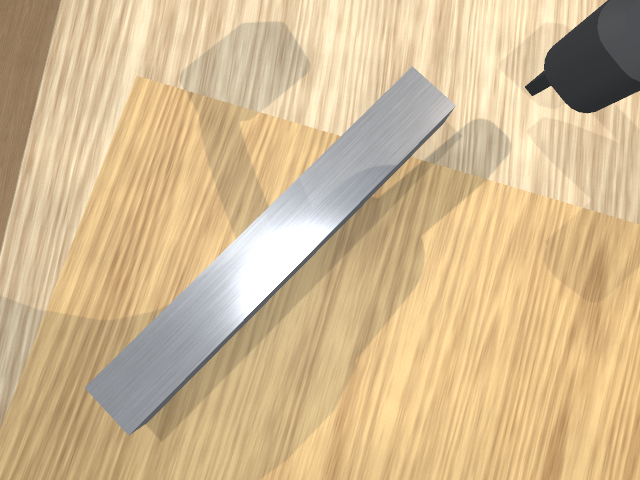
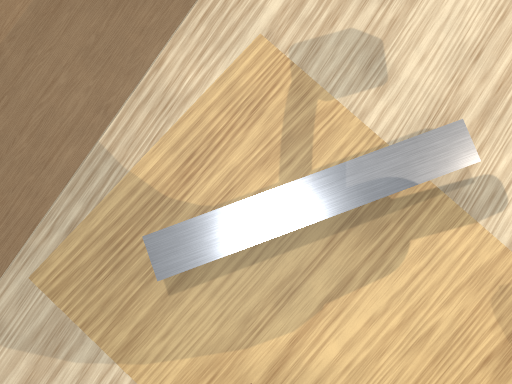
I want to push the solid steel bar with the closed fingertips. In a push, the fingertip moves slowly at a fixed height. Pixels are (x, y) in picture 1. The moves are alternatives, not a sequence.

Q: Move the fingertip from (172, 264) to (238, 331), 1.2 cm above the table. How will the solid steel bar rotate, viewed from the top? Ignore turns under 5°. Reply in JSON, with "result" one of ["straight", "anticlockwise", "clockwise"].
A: {"result": "anticlockwise"}

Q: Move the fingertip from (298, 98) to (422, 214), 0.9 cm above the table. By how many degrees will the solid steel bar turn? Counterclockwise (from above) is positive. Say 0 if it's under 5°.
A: -28

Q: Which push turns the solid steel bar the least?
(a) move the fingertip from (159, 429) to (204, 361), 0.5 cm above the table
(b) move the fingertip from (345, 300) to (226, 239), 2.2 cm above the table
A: (a)
